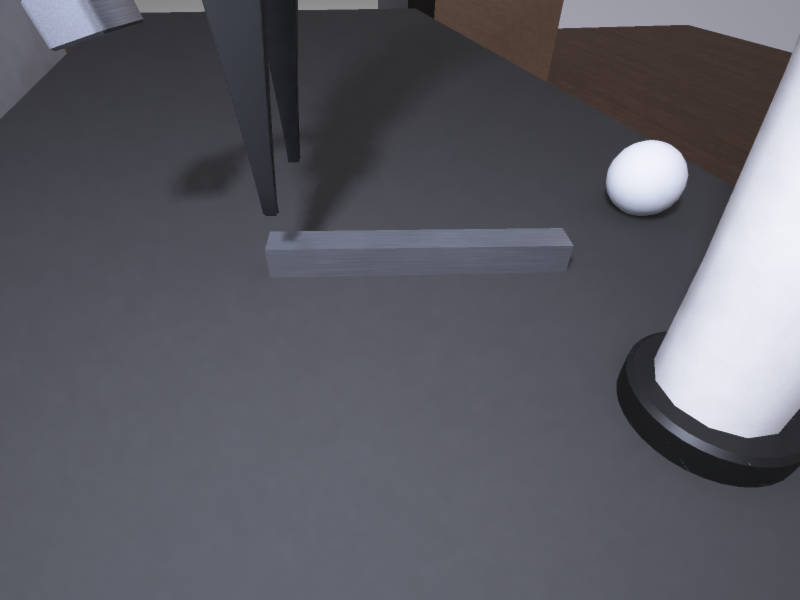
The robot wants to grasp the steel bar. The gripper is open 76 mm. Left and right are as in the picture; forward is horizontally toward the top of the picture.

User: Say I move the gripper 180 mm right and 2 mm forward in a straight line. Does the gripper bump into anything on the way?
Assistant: No
